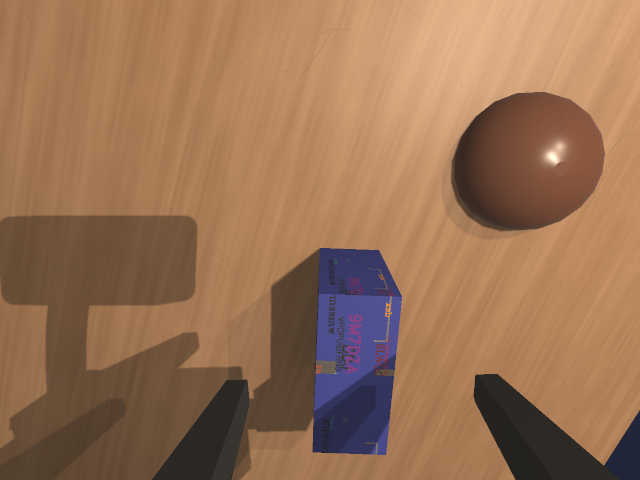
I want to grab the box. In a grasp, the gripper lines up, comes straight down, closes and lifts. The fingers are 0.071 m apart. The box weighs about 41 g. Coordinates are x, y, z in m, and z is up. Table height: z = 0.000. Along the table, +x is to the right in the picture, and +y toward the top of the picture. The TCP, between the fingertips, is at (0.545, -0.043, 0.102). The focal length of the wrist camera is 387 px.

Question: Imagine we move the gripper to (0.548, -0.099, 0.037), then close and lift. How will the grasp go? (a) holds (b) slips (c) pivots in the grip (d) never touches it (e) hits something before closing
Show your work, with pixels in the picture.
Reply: Open fingertips: (282, 402) and (420, 399)
Their height above the table: 0.037 m
Way in: clear.
The fingers overlap it by 0.028 m from their tips.
Width at the pads: 0.033 m
Once gripped, the pads press on it head-on.
Weight: about 41 g
Center of mass: (349, 340), 0.032 m horizontally from the middle of where it's gripped
The pads can hold that.
Answer: a
